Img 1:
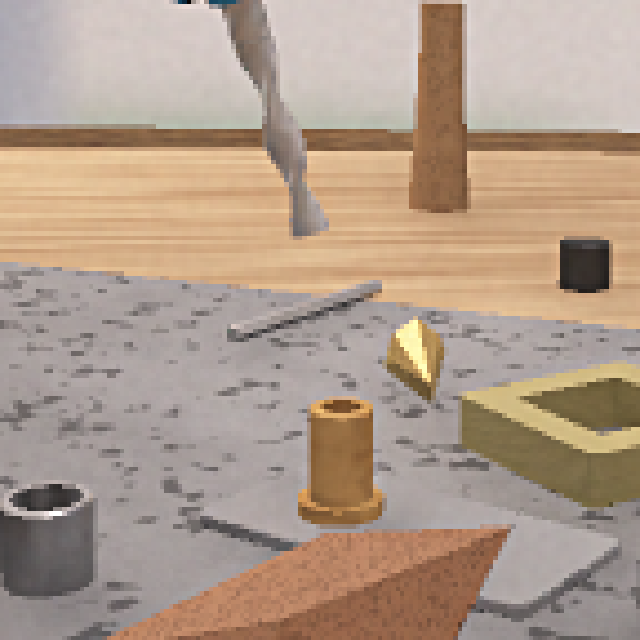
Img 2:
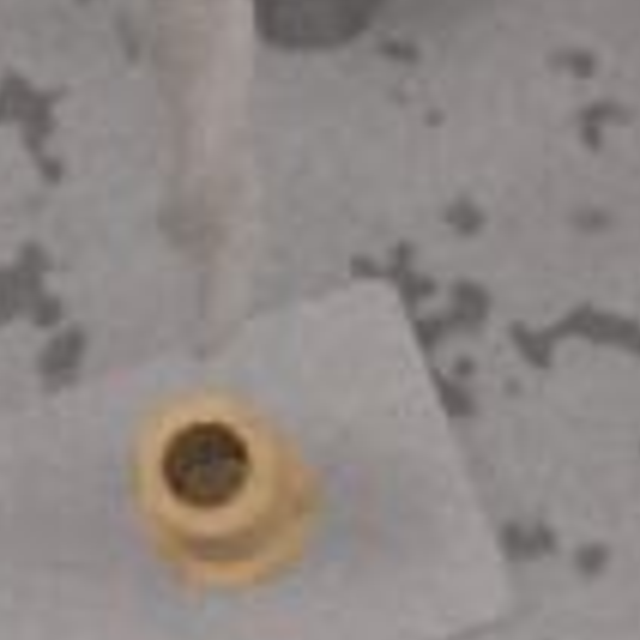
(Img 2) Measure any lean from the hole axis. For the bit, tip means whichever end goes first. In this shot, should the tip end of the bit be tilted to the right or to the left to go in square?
It should be tilted to the right.
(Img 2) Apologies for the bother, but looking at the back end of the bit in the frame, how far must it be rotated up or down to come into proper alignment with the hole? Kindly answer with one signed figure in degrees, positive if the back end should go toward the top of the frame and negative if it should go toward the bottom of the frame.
-17°
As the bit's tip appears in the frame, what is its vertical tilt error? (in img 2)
Tip tilted down
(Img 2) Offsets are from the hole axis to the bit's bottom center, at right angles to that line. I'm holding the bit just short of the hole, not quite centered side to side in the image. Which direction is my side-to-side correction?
Leftward.
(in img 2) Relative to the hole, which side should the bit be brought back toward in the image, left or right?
Left
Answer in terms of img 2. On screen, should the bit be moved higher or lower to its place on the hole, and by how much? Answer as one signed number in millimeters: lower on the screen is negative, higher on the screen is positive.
-4.0 mm
